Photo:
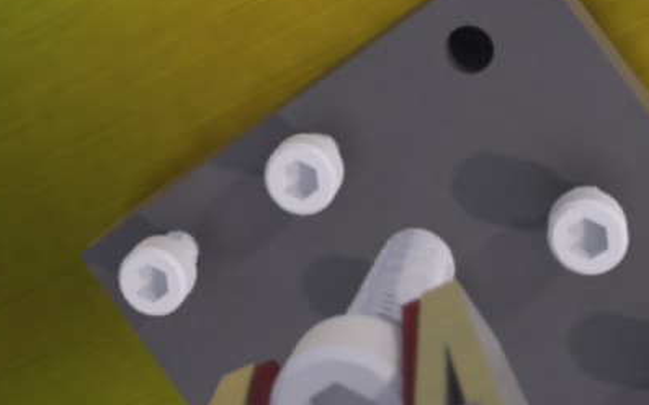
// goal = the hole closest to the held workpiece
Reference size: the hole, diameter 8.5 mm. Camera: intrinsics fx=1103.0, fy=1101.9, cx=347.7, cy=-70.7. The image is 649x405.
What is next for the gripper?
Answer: Tilt the held workpiece's back end 3 degrees right, pivoting on its tip. Move the held workpiece 1.7 mm left and 6.2 mm toward the top of the picture. Then guide it straight in.
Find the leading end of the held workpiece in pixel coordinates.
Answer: (417, 263)
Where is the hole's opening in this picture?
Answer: (469, 49)
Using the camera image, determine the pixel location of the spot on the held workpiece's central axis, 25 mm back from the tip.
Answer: (361, 384)
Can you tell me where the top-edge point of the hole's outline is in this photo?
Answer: (469, 25)
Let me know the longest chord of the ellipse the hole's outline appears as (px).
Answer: 50 px
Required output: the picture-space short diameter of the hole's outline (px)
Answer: 48 px
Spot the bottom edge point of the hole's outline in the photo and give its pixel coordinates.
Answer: (468, 73)
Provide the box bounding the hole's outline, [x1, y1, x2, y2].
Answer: [444, 25, 493, 73]
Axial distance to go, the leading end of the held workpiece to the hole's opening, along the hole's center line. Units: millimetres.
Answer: Can't tell exactly from nearly end-on: probably 73 to 93 mm. A look from the side would help.
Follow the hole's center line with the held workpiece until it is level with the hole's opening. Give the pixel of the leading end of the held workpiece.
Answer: (478, 85)
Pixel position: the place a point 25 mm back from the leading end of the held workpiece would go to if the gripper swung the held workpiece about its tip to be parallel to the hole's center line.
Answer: (376, 385)
